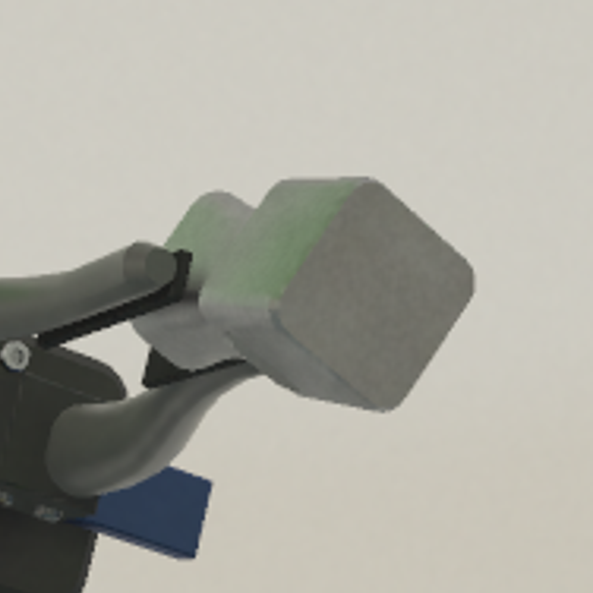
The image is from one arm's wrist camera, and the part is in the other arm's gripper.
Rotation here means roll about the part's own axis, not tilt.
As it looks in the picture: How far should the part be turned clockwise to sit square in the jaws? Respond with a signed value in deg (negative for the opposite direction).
-17

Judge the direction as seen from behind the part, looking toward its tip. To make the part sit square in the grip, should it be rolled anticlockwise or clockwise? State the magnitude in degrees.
clockwise, 17°

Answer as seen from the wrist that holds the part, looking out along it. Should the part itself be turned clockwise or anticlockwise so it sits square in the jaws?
clockwise

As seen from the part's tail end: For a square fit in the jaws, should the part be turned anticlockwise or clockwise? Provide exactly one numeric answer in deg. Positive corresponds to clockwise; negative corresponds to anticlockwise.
17
